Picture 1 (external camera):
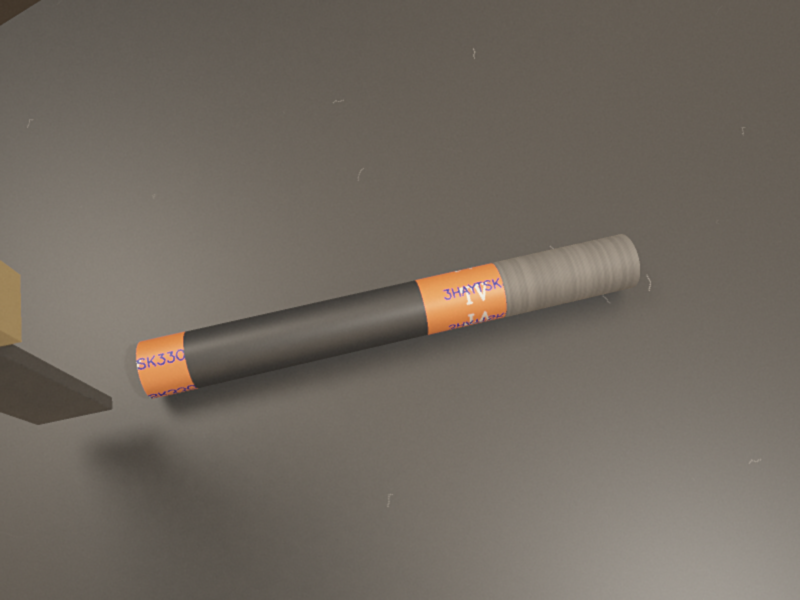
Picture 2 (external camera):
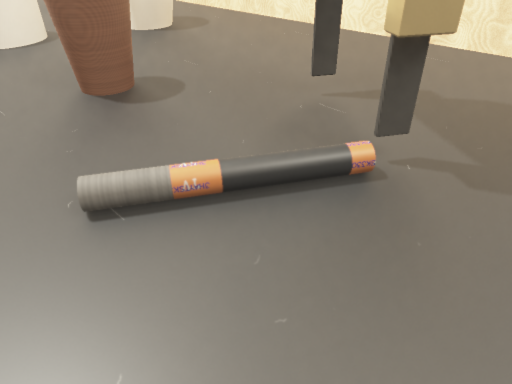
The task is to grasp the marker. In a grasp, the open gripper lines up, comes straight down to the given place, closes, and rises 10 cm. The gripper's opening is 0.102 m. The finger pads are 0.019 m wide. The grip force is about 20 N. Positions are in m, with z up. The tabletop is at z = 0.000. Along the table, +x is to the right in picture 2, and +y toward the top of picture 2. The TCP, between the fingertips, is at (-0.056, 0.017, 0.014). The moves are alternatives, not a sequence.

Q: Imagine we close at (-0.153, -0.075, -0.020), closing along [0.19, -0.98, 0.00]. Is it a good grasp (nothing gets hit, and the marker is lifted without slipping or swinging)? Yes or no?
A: No

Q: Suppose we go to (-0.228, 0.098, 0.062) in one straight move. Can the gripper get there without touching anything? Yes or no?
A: Yes

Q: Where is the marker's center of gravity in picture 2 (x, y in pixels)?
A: (233, 174)
